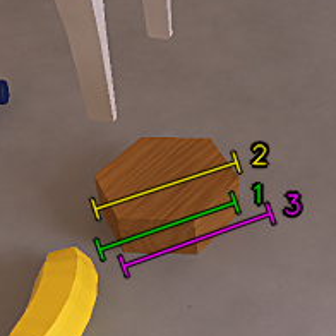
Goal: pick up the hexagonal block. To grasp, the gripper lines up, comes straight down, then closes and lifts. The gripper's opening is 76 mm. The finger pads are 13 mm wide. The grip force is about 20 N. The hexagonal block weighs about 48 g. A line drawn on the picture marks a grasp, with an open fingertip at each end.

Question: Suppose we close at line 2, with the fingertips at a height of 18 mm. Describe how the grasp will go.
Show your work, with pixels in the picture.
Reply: Open fingertips: (95, 209) and (236, 162)
Way in: clear.
The fingers overlap it by 5 mm from their tips.
Width at the pads: 63 mm
Once gripped, the pads press on it head-on.
Weight: about 48 g
Center of mass: (168, 193), 1 mm horizontally from the middle of where it's gripped
The pads can hold that.
Answer: It's held firmly, and lifts cleanly.
